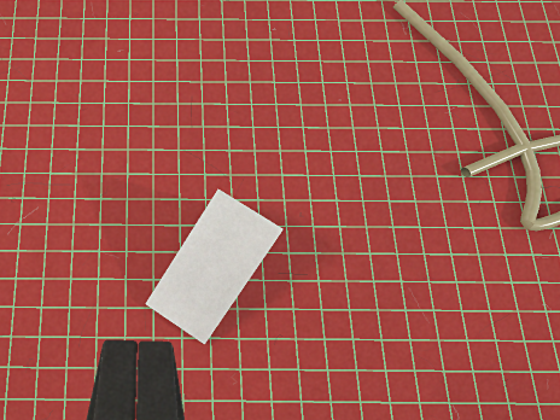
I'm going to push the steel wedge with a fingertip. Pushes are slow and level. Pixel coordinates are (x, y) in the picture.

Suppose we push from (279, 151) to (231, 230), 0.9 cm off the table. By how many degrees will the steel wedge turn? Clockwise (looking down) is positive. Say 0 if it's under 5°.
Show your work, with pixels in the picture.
In the picture, it goes mostly down.
The center of mass is at (218, 254).
The push's line passes through the center of mass.
Pushing down, through the center of mass, slides it with almost no turn.
Answer: 0
